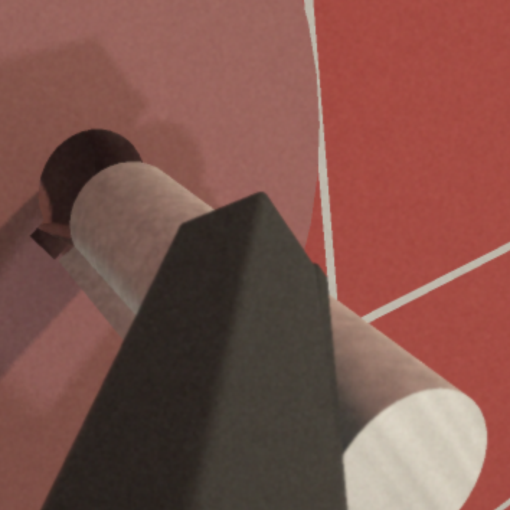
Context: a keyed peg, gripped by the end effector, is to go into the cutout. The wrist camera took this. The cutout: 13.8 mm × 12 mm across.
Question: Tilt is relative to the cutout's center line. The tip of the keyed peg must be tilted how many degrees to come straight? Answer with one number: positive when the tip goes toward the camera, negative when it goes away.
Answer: +5.7°
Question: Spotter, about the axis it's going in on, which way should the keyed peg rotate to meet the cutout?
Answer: Counterclockwise
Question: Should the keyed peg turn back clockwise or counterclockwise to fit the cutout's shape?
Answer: counterclockwise
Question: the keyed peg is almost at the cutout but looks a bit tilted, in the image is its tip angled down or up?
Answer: its tip is angled up.
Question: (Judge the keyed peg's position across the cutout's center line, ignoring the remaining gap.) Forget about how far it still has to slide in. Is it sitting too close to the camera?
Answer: No
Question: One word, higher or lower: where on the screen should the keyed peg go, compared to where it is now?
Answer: higher
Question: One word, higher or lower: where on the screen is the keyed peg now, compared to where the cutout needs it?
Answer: lower
